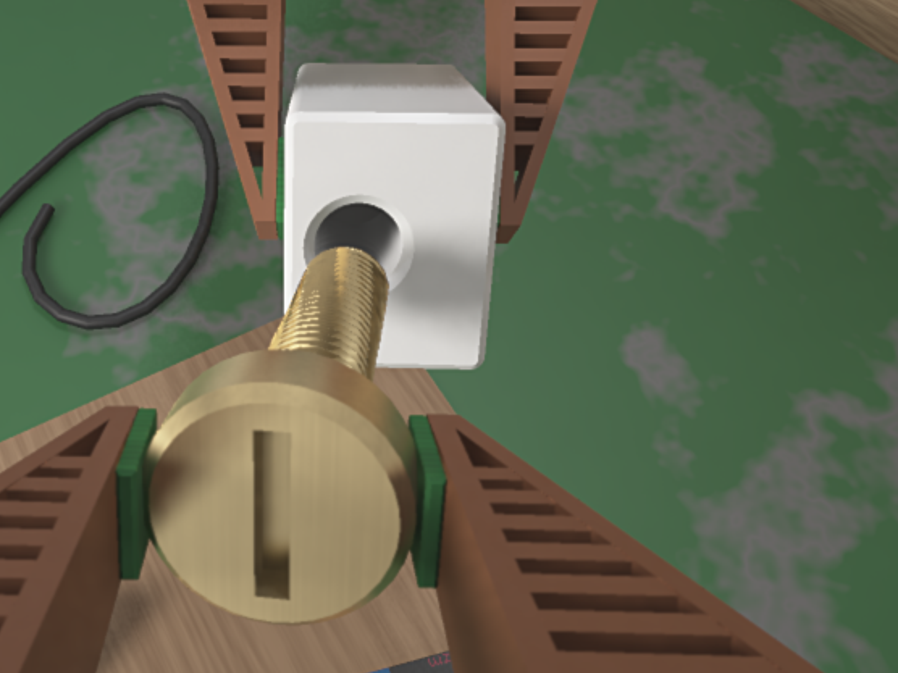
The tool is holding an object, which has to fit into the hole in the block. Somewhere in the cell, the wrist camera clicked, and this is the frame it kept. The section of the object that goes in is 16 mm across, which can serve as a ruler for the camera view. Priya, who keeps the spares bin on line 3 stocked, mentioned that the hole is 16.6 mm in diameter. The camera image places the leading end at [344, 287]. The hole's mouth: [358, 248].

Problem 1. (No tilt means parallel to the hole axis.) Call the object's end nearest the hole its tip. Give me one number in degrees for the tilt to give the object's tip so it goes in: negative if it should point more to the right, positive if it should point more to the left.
+6°
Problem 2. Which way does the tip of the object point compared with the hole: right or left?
Right
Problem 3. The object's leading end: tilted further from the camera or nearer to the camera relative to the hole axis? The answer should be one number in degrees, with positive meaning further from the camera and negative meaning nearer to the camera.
1
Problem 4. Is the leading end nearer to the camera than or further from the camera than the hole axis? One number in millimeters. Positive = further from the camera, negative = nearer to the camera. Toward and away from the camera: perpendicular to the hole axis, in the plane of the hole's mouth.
4
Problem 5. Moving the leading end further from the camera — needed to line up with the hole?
No
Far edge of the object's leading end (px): [347, 325]
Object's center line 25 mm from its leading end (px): [328, 339]
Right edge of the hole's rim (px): [403, 245]
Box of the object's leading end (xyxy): [304, 248, 385, 325]
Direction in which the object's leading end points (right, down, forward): [0.16, -0.38, 0.91]
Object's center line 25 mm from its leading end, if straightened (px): [346, 341]
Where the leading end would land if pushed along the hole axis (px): [344, 269]
